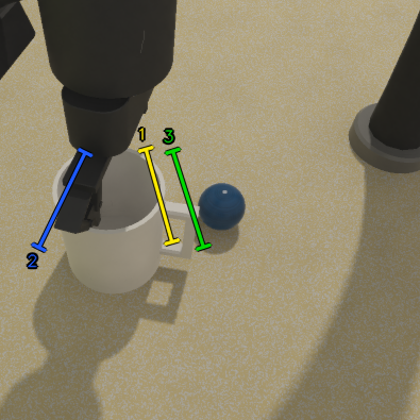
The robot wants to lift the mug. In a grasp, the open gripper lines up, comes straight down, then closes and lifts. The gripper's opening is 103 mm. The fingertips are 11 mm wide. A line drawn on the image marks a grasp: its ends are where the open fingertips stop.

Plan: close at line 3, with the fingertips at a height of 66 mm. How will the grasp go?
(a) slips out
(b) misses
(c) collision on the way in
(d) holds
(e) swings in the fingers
d
